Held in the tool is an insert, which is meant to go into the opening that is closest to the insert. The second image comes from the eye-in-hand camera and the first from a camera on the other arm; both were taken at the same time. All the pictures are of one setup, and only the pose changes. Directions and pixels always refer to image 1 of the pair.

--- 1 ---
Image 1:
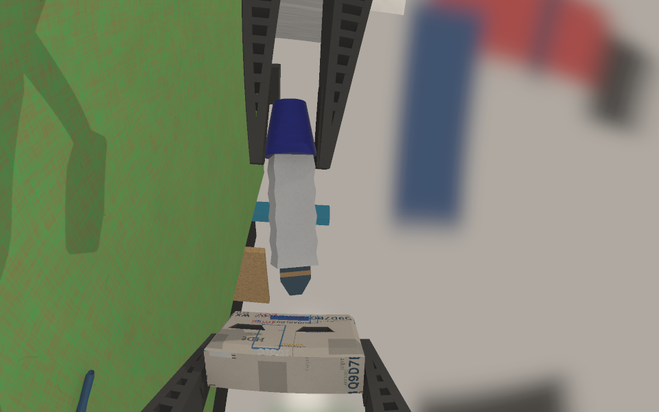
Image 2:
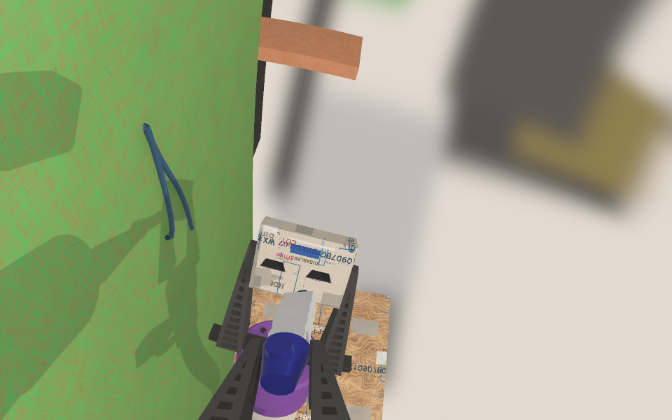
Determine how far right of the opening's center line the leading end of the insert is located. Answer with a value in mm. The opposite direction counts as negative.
-7.4
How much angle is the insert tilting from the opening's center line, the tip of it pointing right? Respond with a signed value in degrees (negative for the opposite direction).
2.8
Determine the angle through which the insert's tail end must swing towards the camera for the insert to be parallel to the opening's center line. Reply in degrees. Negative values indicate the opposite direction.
0.9
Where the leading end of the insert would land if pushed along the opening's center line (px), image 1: (295, 332)
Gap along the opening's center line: 14.7 mm

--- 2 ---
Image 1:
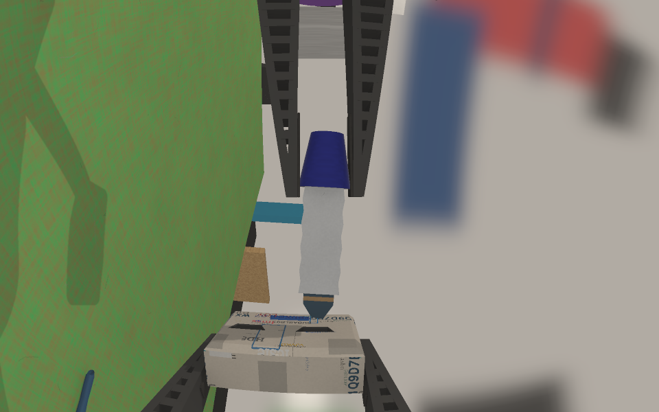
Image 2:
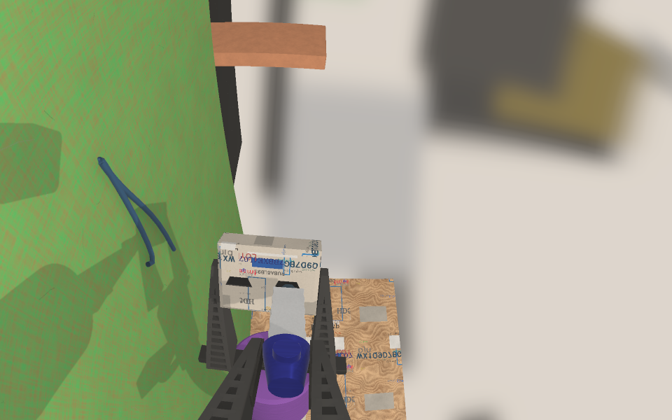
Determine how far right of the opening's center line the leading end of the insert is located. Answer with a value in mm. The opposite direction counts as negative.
0.8
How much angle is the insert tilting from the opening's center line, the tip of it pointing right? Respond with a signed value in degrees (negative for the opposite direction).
-2.2
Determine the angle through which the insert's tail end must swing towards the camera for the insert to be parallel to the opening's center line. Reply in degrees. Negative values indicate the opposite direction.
-1.2
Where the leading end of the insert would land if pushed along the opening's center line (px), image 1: (317, 326)
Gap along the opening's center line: 4.0 mm
